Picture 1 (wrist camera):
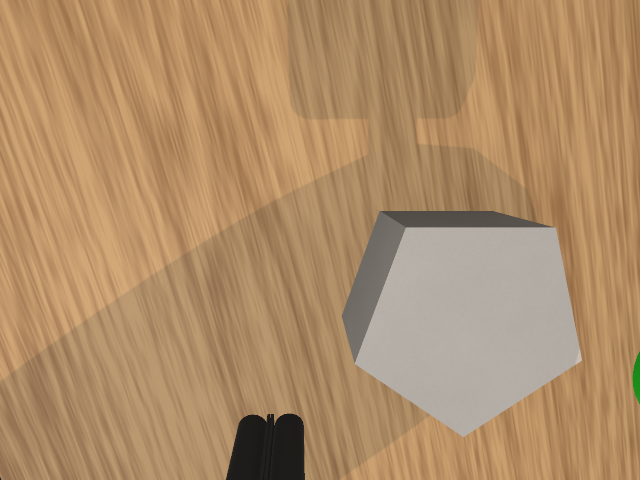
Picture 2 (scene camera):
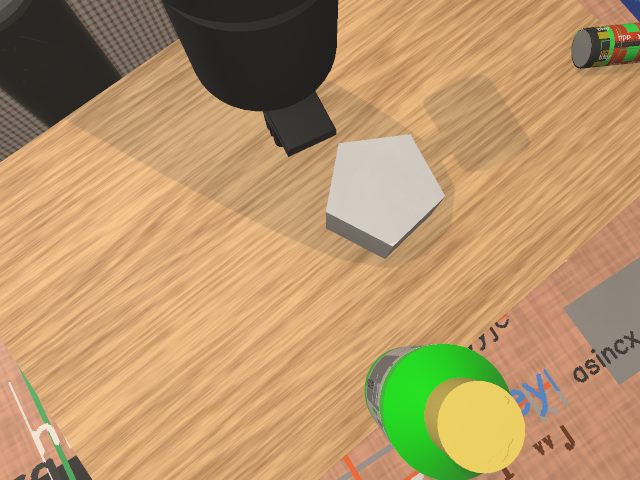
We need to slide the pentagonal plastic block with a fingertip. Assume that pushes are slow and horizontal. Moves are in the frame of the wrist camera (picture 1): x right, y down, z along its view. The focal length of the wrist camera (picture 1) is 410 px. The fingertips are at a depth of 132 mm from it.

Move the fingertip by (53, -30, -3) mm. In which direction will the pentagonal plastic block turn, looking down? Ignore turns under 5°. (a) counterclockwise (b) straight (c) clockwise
b
